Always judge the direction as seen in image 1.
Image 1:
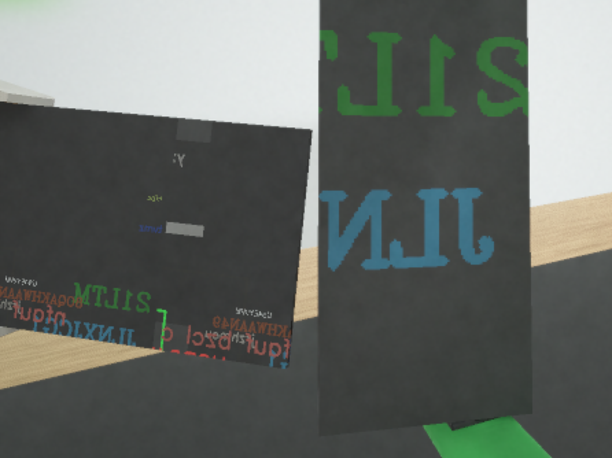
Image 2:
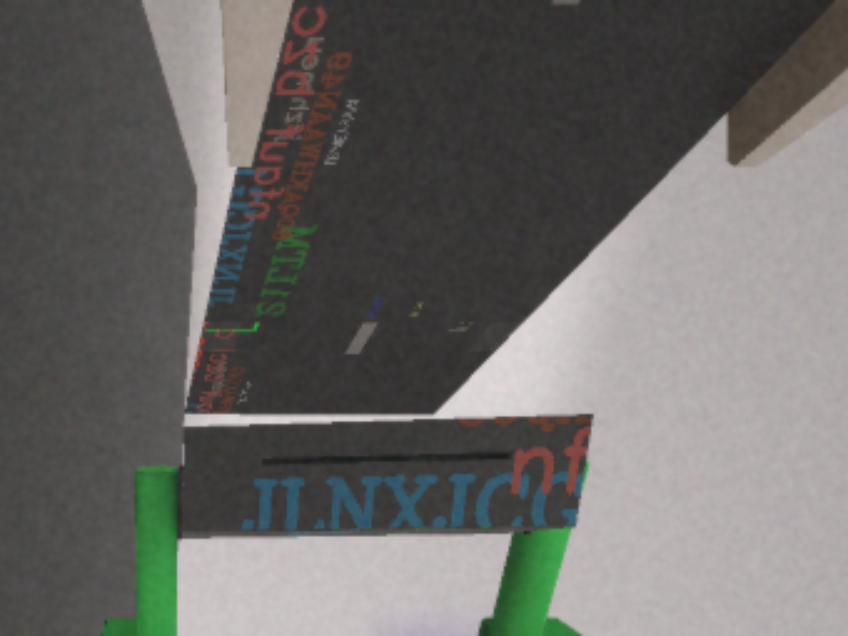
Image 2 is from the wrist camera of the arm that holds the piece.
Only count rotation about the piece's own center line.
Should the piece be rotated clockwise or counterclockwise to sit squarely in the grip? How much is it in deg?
0°
